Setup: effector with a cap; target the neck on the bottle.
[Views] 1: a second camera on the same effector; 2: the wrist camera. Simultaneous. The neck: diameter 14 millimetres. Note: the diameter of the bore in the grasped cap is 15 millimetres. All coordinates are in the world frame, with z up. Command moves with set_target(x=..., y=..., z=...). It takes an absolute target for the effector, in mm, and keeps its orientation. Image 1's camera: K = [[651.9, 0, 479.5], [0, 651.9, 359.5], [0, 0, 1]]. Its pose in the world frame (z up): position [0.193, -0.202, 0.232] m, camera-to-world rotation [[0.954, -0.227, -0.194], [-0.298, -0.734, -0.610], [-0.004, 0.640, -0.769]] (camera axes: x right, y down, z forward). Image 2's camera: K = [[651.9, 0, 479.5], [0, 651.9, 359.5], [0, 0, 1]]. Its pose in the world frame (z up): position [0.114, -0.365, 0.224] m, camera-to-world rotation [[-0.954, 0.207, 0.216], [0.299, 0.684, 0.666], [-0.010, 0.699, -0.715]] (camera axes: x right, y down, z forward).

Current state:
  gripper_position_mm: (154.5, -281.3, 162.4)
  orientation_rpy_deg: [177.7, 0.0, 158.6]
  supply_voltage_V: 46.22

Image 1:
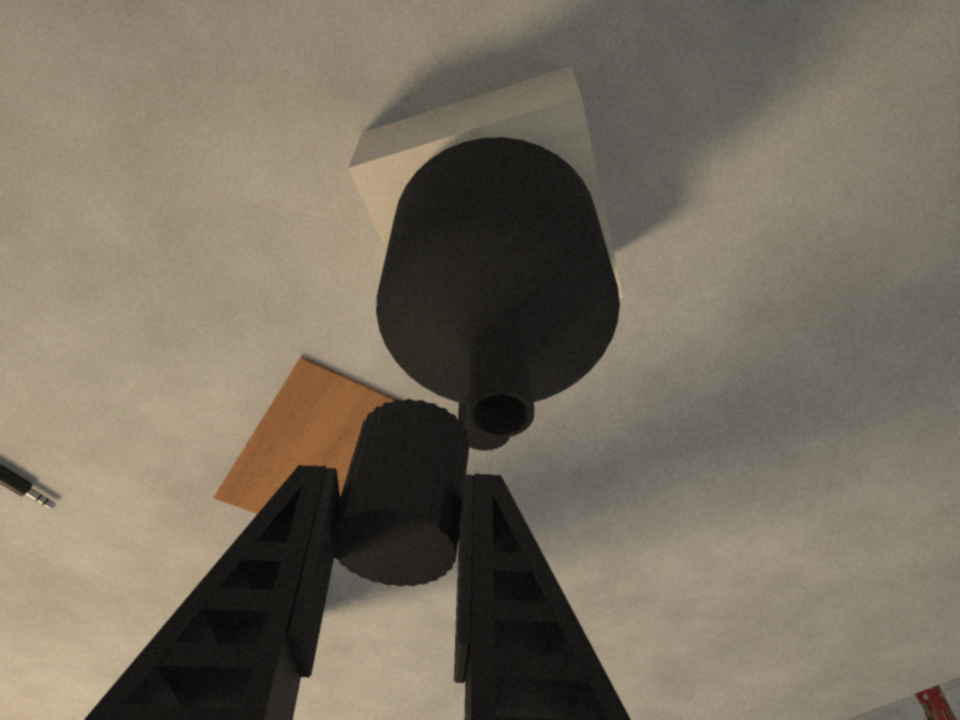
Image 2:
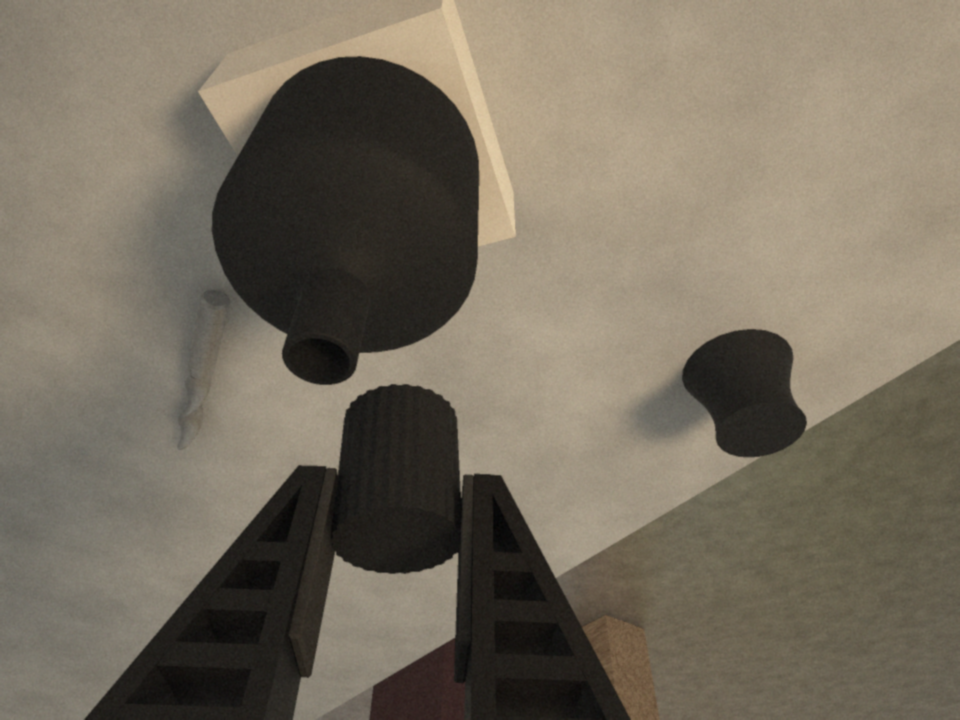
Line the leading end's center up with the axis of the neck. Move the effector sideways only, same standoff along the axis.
set_target(x=168.4, y=-290.5, z=162.4)
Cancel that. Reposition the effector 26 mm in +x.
set_target(x=180.5, y=-281.3, z=162.4)
